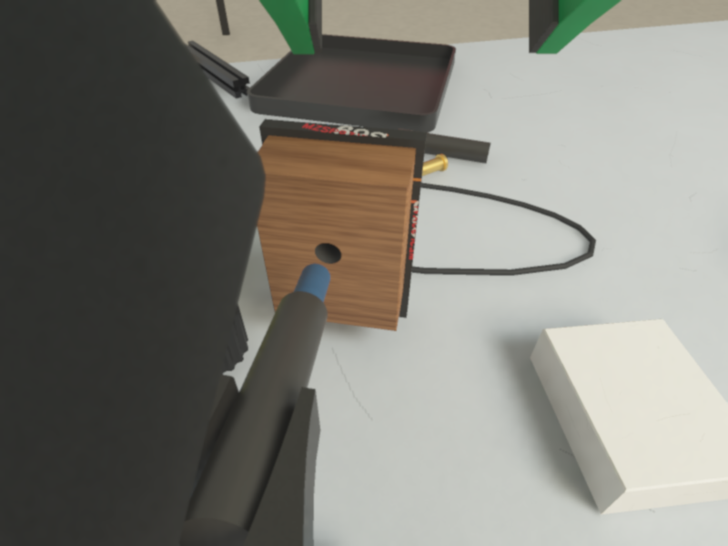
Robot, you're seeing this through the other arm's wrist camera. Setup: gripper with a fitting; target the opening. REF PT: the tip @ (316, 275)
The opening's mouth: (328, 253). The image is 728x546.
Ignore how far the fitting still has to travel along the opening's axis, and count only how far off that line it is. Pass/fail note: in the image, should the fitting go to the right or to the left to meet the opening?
To the right
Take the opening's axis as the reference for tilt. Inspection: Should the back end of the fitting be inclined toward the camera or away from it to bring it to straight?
The back end should be inclined 13.8° away from the camera.
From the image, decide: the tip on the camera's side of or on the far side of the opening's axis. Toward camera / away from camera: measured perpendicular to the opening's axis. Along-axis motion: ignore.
Camera's side
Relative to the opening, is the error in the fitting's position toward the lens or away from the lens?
Toward the lens
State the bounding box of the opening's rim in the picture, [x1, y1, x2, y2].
[314, 242, 341, 263]
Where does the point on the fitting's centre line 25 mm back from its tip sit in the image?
(299, 322)
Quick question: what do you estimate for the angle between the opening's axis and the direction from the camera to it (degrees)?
43.7
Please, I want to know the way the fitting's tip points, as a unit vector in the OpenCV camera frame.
[0.10, -0.51, 0.86]
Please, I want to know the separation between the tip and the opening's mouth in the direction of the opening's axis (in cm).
1.4
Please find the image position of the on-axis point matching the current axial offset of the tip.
(318, 281)
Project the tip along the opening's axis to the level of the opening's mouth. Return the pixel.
(326, 247)
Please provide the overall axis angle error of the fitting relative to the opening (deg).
13.8
